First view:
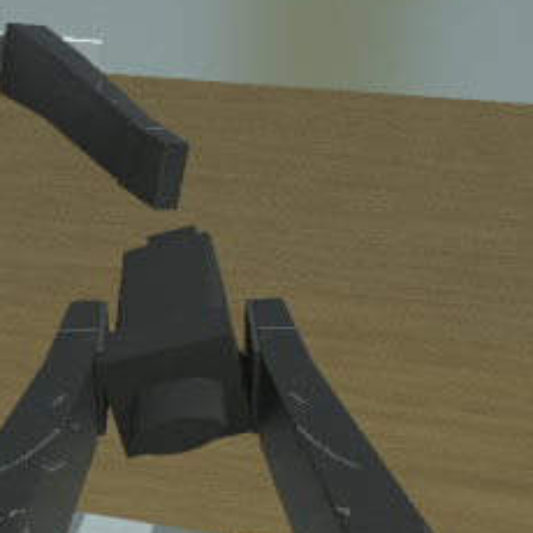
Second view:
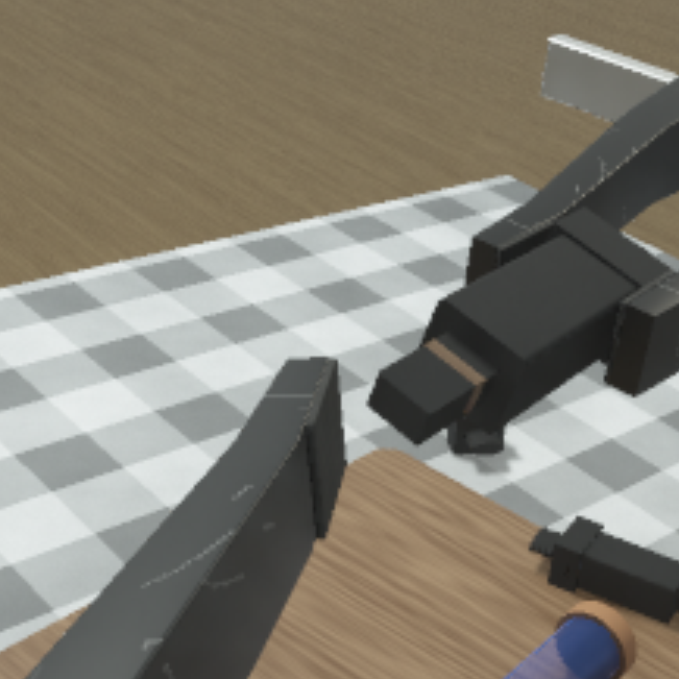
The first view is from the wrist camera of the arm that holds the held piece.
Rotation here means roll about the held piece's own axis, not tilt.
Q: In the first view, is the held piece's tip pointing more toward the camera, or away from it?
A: Away

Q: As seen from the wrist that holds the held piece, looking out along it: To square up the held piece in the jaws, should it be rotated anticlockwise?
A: No
